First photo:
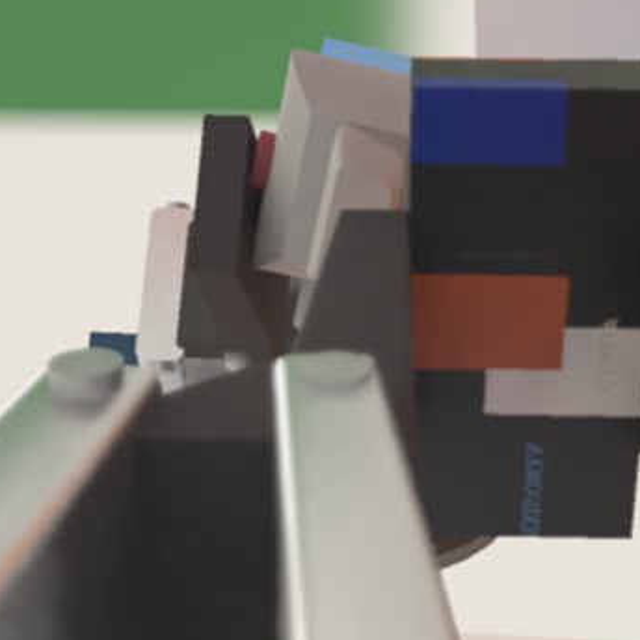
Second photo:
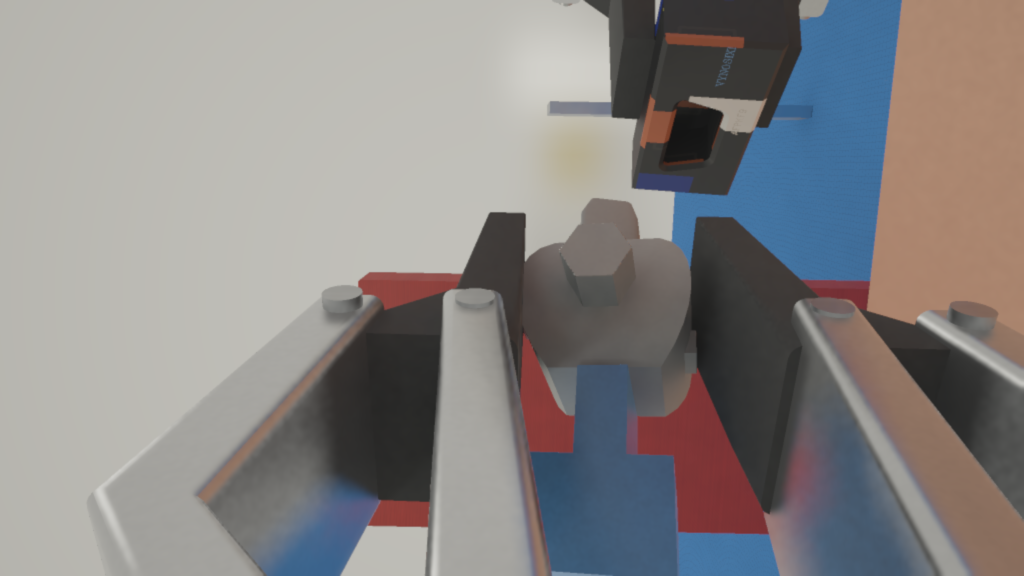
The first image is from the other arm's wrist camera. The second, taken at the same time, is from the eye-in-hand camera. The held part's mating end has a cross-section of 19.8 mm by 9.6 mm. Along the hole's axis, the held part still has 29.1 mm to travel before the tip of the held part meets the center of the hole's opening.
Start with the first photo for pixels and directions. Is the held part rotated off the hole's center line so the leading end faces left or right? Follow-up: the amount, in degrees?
left, 1 degree
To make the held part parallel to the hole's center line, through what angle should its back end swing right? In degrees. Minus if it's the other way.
-1
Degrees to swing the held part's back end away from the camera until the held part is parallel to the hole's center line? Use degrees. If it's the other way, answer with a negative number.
0
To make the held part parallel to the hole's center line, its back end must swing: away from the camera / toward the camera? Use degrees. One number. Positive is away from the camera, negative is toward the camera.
0
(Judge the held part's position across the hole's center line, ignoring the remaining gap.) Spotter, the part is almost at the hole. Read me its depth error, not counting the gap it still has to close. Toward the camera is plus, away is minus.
-6 mm
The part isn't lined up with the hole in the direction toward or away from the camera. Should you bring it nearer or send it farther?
Nearer
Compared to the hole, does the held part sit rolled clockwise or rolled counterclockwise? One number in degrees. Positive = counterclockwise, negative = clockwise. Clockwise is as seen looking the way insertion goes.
12
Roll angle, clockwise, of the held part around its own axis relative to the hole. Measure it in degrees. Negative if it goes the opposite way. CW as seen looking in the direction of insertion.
-12
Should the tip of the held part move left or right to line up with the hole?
right
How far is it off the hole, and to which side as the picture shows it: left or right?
17 mm to the left
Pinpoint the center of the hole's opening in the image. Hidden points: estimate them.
(510, 241)
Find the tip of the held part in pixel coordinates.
(355, 226)
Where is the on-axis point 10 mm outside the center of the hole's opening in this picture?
(503, 214)
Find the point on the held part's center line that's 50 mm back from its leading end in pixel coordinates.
(367, 134)
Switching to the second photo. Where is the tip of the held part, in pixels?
(614, 221)
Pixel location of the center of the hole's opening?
(693, 139)
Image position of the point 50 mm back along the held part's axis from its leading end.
(607, 489)
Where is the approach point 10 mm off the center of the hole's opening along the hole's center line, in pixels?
(694, 175)
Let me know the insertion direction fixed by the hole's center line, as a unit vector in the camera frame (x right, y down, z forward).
[0.11, -0.86, 0.50]
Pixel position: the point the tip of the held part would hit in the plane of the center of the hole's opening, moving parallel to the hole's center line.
(618, 108)
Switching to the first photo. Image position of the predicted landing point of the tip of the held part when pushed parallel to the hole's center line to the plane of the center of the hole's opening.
(347, 306)
